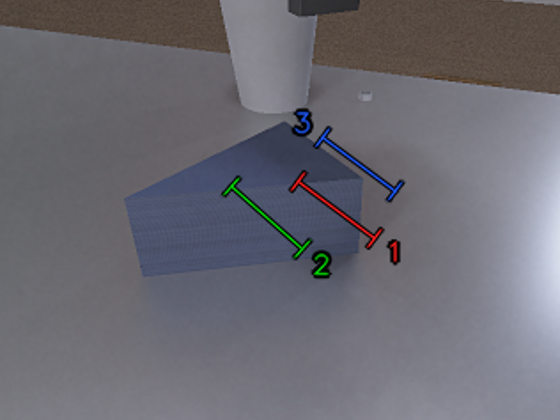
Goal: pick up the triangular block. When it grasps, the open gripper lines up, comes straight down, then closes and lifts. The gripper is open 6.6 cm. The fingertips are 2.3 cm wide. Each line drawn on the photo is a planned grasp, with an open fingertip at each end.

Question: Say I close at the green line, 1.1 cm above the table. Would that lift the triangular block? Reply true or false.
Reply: true
